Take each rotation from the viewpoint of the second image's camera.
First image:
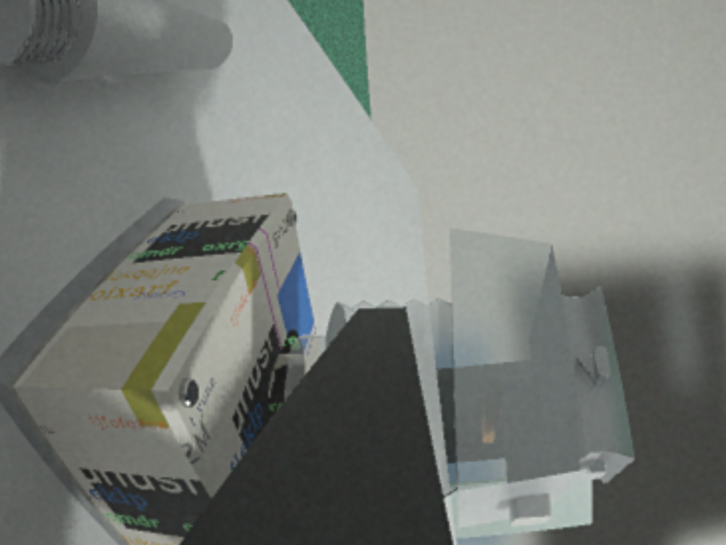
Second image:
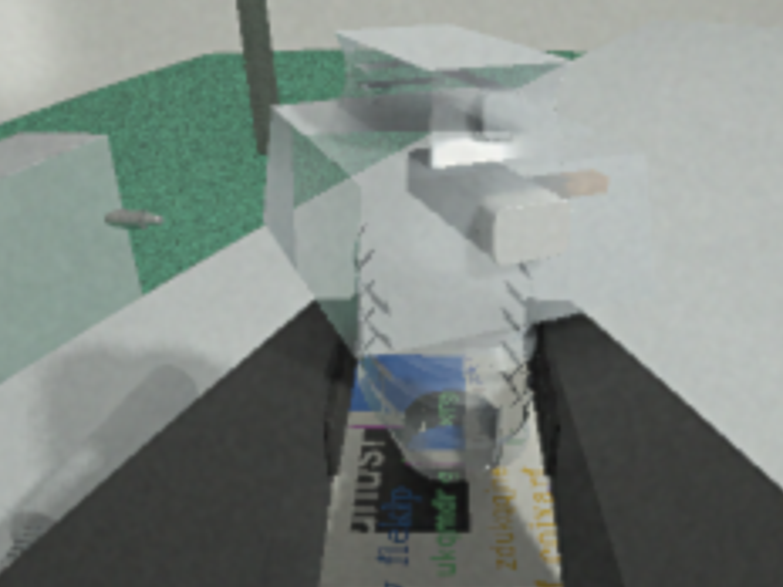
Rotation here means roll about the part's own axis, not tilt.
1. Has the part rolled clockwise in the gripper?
No
